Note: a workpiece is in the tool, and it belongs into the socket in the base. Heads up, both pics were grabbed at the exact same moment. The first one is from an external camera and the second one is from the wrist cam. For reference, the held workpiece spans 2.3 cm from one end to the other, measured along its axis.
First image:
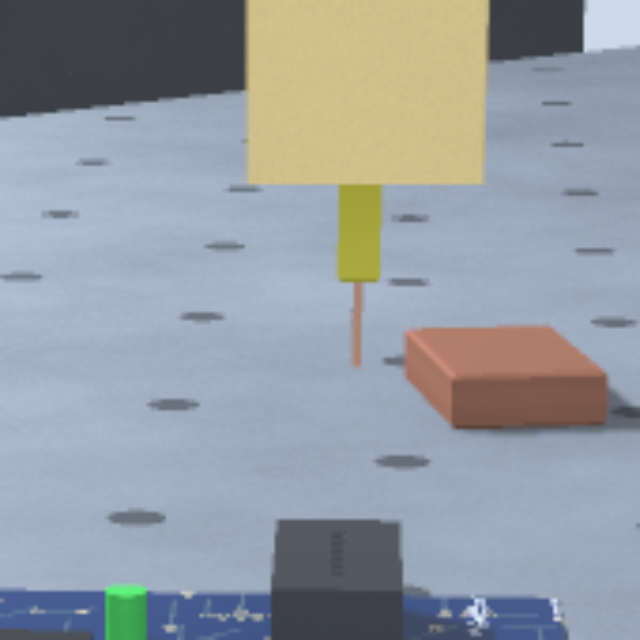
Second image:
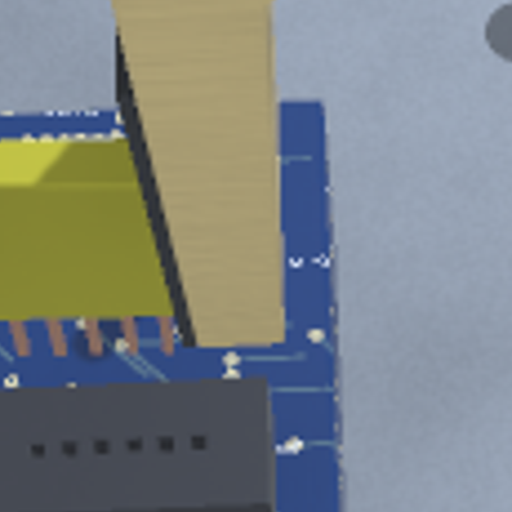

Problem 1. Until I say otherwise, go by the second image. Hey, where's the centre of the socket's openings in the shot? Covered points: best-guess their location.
(117, 446)
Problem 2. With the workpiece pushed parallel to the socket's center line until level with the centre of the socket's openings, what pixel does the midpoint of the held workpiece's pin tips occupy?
(114, 461)
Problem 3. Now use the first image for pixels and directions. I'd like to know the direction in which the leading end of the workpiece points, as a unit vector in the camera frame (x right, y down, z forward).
[-0.01, 0.97, 0.24]
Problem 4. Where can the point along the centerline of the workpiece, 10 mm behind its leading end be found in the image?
(359, 237)
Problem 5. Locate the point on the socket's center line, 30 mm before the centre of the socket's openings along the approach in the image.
(342, 211)
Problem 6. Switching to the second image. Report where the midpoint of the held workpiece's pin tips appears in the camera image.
(78, 350)
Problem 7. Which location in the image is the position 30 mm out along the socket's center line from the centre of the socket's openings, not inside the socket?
(52, 239)
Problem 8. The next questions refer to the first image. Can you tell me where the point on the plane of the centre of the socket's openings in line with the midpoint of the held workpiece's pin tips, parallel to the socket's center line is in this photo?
(353, 554)
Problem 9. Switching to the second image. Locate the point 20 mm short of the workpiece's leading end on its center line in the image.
(42, 191)
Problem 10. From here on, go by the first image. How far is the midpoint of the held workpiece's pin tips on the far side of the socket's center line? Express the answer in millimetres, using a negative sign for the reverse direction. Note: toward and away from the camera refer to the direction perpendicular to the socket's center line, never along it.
0
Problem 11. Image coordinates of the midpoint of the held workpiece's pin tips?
(356, 354)
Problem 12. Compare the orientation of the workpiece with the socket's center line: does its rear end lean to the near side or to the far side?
Far side
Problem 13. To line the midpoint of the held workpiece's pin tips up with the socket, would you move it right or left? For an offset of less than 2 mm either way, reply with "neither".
neither
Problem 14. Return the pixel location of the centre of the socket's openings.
(337, 553)
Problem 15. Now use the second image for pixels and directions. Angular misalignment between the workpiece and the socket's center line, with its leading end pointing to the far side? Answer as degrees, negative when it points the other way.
1
